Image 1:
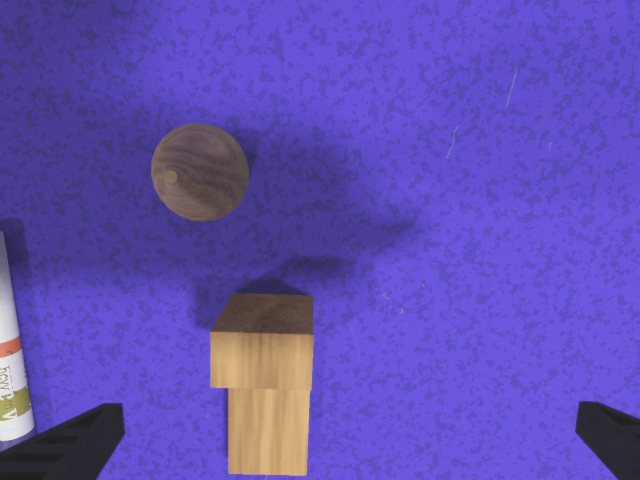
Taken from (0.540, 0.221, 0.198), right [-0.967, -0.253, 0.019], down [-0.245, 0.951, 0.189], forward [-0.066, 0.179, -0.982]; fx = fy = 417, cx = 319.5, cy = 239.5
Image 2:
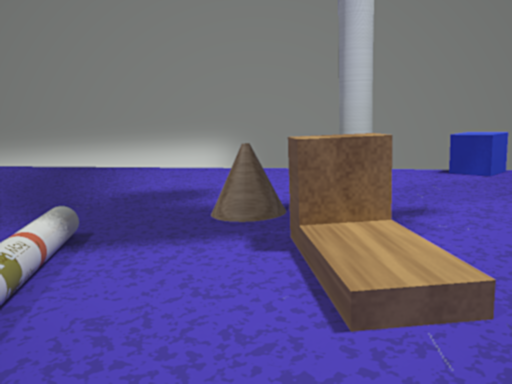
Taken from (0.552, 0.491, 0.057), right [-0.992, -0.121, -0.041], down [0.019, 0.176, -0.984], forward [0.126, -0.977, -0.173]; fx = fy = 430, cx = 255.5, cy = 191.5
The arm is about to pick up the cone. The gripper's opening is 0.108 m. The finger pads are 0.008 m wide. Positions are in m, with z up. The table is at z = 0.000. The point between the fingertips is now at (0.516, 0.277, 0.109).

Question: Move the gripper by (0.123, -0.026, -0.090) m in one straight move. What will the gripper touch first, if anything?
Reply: The cone

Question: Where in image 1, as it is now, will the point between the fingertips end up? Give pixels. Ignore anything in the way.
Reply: (66, 168)

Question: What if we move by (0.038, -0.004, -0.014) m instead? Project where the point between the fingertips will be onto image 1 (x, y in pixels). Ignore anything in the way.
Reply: (212, 340)

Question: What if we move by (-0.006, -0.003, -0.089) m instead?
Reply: (347, 294)

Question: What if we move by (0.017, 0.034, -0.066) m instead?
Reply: (273, 382)

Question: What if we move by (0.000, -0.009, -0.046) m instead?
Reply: (347, 312)
